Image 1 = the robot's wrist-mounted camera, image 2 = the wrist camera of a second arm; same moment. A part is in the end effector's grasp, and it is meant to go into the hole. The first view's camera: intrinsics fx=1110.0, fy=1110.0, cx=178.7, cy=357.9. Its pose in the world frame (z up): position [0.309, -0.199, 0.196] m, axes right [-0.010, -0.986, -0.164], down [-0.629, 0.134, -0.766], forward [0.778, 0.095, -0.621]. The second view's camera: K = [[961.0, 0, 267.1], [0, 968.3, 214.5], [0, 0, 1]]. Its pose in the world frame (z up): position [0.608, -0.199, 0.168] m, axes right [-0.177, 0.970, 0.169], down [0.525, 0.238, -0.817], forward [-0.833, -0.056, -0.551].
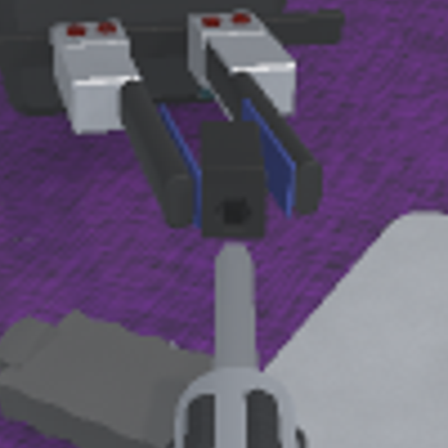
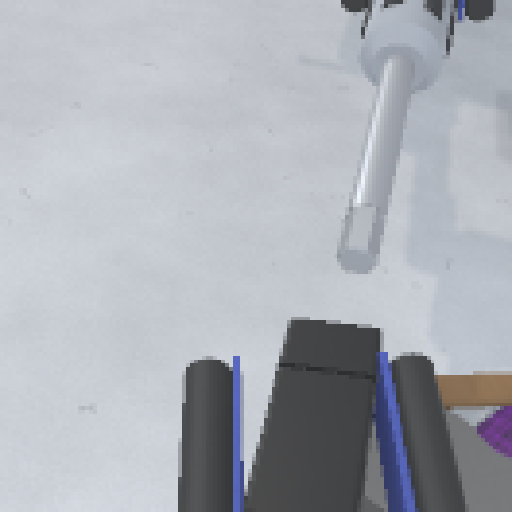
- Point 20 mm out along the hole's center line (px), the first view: x=238, y=263
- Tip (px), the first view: x=233, y=257
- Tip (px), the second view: x=356, y=261

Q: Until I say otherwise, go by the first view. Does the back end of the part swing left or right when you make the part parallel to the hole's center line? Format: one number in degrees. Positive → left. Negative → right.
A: -1

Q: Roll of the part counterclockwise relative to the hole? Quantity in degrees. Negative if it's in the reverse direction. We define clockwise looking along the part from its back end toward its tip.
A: 0

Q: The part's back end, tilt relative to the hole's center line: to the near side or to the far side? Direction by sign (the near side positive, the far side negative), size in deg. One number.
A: 7

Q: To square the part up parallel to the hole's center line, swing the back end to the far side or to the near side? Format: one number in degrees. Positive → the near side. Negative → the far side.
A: -7
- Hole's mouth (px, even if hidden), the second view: x=334, y=354
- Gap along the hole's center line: 19.8 mm

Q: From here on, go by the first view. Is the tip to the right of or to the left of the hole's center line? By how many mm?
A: 0.7 mm left

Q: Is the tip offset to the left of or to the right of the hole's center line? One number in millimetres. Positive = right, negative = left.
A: -0.7
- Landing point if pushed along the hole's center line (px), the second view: x=340, y=348
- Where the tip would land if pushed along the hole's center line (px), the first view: x=230, y=208
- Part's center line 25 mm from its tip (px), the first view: x=234, y=316
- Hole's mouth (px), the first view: x=233, y=213
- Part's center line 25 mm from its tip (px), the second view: x=378, y=162

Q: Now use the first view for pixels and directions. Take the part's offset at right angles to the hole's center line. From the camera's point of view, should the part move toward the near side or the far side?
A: Toward the far side.

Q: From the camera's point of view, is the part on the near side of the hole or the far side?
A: The near side.

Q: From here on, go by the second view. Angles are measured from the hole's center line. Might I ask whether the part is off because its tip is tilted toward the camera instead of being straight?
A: No

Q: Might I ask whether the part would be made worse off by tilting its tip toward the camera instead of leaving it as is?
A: No

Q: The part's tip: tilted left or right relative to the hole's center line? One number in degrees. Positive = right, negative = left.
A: -1
